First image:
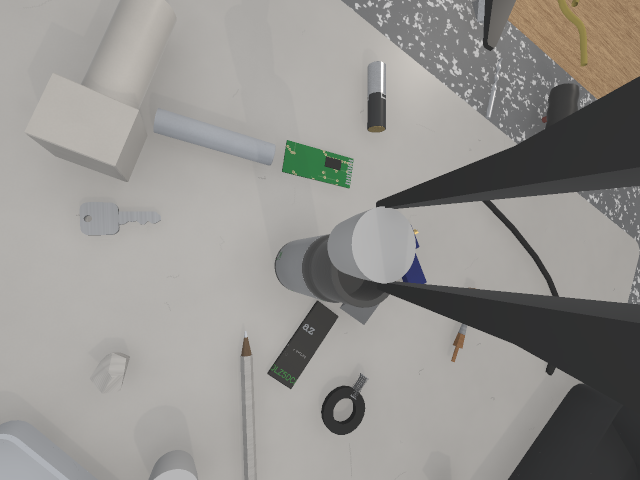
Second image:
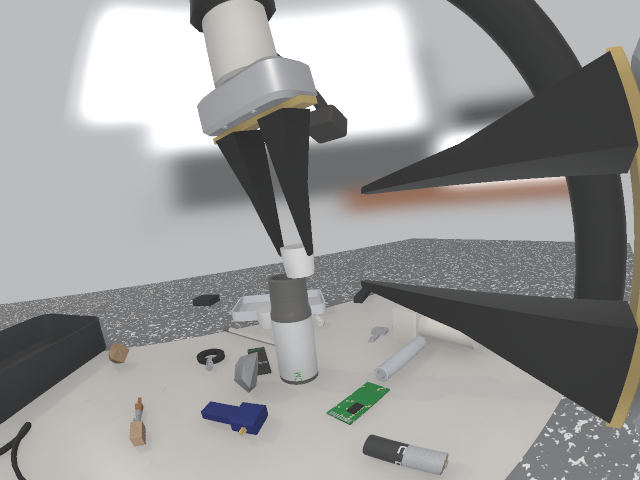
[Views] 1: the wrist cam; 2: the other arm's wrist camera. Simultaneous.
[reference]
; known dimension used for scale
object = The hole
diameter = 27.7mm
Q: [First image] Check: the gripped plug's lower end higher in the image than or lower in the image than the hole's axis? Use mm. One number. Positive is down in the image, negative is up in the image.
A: -10.1
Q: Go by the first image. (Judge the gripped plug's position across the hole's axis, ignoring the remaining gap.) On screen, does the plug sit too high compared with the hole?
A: Yes
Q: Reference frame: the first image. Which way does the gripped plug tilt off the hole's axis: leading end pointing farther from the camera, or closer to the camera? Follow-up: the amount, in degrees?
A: closer, 3°
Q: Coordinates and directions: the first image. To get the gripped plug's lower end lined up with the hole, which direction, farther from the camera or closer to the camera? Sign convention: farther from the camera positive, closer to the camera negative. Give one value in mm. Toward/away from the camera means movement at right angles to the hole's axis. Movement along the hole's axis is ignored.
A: 7.2
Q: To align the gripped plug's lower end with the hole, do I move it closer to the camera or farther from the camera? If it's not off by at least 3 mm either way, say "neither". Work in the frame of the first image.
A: farther
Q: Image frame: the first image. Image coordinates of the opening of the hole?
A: (366, 269)
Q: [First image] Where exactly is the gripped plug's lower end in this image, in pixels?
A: (352, 247)
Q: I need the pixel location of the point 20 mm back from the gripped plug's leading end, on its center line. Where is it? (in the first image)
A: (378, 245)
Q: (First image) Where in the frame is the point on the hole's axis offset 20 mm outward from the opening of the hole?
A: (390, 271)
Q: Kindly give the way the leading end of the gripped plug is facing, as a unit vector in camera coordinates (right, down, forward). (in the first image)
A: [-0.42, 0.04, 0.90]
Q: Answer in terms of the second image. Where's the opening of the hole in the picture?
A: (286, 276)
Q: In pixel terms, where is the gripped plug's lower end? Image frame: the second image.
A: (300, 274)
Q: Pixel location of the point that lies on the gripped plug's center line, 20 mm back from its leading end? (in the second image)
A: (297, 251)
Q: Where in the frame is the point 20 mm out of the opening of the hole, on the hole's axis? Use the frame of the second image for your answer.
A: (284, 253)
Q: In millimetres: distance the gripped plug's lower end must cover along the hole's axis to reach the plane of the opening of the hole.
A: 0.9 mm
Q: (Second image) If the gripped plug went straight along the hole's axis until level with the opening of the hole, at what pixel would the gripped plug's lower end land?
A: (300, 275)
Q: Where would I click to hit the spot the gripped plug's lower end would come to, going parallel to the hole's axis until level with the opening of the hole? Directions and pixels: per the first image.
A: (351, 247)
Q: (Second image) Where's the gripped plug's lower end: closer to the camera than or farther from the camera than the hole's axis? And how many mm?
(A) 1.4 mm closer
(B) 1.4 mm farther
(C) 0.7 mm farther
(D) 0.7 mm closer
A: A
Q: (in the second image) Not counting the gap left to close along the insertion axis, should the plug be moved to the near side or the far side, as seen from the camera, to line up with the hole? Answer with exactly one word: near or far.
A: far
